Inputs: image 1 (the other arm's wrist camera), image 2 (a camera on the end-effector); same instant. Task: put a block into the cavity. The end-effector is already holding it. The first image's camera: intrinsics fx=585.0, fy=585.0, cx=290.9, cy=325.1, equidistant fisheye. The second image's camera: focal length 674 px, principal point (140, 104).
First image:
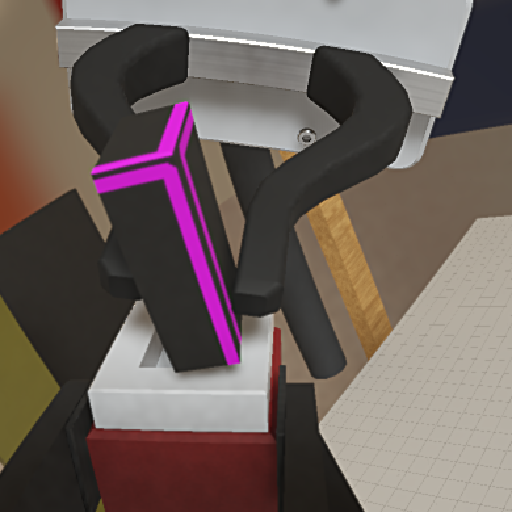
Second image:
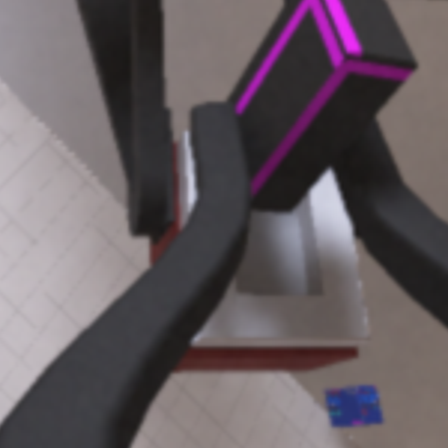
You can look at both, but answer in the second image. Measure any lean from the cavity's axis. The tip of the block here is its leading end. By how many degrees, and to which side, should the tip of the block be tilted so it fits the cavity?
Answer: 10° to the right
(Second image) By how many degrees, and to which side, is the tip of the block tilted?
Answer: 10° to the left
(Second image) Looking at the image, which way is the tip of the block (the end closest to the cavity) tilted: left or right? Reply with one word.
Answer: left
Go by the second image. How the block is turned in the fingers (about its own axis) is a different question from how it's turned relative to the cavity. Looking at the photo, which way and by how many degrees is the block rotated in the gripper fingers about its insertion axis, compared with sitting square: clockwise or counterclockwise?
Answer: counterclockwise, 5°
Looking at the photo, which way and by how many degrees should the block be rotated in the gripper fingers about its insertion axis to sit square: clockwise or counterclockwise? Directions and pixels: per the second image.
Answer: clockwise, 5°
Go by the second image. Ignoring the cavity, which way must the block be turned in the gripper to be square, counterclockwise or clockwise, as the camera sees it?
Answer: It must be turned clockwise in the gripper.
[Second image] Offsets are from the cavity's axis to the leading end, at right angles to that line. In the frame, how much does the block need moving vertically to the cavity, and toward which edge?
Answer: 8.3 mm, toward the bottom edge
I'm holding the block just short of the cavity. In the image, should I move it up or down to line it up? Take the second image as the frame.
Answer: down
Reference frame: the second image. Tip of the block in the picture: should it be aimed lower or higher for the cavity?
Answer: higher
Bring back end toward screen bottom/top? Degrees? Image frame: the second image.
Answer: Toward screen bottom, 15°
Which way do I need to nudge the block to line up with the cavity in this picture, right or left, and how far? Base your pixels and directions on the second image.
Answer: Right, 5.1 mm
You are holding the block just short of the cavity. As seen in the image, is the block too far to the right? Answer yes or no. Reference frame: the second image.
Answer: No
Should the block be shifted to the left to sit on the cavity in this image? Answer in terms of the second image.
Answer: No
